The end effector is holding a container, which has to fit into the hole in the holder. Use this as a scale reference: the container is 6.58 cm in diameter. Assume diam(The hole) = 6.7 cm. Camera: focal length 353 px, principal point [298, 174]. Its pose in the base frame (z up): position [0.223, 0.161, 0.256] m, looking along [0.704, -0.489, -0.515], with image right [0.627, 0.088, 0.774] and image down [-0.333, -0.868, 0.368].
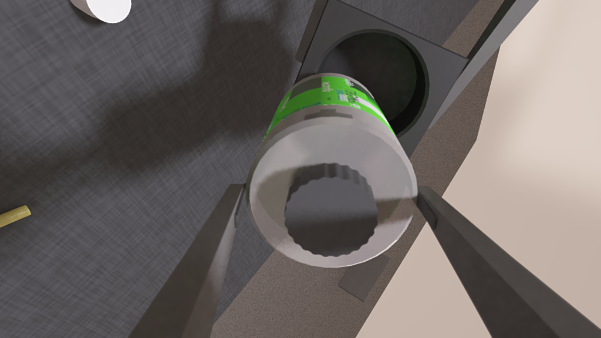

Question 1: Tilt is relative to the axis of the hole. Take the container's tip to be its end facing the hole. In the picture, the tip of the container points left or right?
left

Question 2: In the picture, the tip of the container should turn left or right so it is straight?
right

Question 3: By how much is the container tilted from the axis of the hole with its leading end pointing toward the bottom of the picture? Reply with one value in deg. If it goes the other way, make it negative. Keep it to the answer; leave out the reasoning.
-2

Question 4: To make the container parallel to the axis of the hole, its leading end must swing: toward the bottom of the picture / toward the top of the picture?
down

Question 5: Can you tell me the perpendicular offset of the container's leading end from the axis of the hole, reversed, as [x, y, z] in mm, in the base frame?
[12.3, 23.7, 17.9]

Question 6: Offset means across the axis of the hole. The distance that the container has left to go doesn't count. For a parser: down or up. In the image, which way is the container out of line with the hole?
down

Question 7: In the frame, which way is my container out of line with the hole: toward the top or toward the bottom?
bottom

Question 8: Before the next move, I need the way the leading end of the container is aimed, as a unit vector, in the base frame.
[0.82, -0.07, -0.57]

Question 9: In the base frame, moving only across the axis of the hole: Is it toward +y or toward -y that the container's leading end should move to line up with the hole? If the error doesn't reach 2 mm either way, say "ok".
+y

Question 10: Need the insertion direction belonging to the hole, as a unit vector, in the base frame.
[0.88, -0.10, -0.47]

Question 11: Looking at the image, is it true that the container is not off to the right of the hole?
Yes

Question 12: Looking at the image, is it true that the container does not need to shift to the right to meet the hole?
No

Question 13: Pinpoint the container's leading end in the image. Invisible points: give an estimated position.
[327, 125]

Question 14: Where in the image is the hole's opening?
[368, 91]

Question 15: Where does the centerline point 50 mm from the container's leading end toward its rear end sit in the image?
[328, 154]

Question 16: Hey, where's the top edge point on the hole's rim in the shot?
[372, 32]

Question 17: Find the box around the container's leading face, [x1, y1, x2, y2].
[278, 75, 376, 169]

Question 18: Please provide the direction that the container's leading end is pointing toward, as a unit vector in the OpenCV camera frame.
[0.06, -0.42, 0.90]

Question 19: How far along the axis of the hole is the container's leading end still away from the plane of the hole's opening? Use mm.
Hard to tell when looking along the axis: roughly 0 to 13 mm. A look from the side would help.

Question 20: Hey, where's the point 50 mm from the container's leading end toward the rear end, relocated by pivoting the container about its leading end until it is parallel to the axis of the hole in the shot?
[317, 150]
